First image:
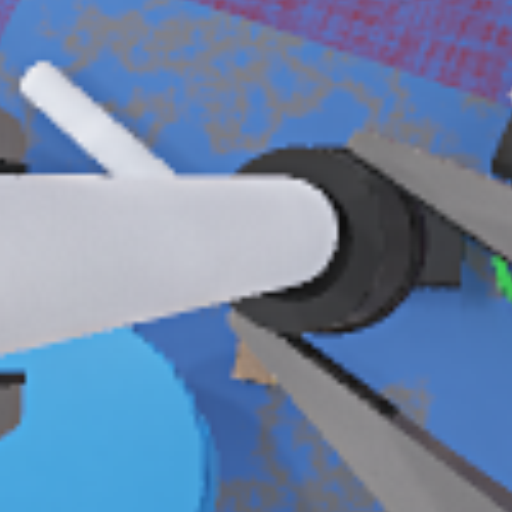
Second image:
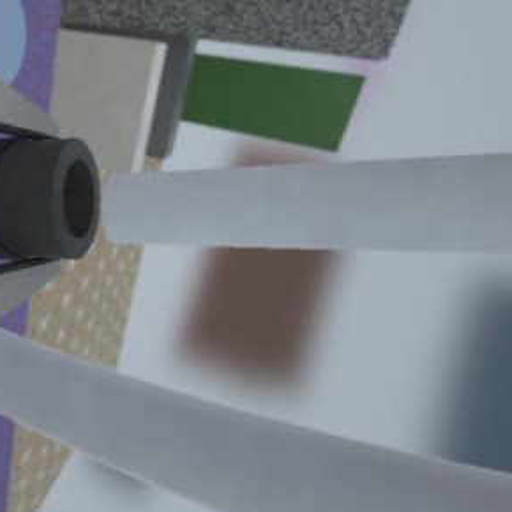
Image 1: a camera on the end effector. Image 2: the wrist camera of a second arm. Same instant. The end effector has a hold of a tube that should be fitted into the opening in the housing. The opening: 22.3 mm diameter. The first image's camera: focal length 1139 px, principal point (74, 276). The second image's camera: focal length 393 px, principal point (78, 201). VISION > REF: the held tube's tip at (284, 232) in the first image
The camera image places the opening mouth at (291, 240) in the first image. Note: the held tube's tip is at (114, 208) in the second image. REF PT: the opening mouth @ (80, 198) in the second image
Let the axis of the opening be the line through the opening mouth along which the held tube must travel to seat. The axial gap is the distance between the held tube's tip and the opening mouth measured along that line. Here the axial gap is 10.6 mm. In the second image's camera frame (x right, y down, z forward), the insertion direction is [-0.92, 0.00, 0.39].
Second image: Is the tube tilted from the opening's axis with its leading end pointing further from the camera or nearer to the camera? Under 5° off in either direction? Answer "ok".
ok

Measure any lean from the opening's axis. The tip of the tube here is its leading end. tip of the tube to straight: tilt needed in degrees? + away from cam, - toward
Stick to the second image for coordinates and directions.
-2°
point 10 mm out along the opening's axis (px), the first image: (271, 240)
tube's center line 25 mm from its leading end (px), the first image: (230, 238)
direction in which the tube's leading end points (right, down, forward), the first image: [0.49, -0.07, 0.87]
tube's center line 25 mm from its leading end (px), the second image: (212, 207)
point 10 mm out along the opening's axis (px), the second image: (113, 198)
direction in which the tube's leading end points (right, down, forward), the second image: [-0.90, 0.02, 0.43]
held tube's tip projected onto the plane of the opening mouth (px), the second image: (78, 208)
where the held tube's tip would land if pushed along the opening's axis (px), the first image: (305, 232)

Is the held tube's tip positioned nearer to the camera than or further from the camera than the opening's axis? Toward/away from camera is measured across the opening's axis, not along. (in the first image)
nearer

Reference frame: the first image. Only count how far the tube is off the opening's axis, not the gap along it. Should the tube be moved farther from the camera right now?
Yes

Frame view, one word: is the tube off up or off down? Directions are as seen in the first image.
up

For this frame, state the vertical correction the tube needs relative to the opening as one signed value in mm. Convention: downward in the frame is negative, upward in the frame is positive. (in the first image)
-1.5 mm

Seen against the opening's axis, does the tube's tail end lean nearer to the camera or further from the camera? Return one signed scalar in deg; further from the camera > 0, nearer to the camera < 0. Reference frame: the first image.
-1

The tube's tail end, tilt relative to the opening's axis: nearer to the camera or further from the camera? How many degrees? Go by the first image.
1° nearer
